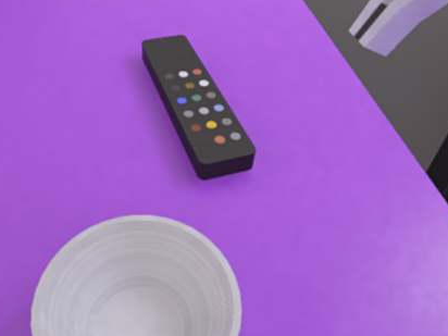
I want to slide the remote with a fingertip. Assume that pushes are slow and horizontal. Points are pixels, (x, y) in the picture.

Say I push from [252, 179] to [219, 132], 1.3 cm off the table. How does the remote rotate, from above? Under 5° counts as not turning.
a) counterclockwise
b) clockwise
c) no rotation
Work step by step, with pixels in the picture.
In the picture, it goes mostly up.
The center of mass is at [190, 97]. Projected to the push's height, it's at [191, 92].
The push's line passes through the center of mass.
Pushing up, through the center of mass, slides it with almost no turn.
Answer: c
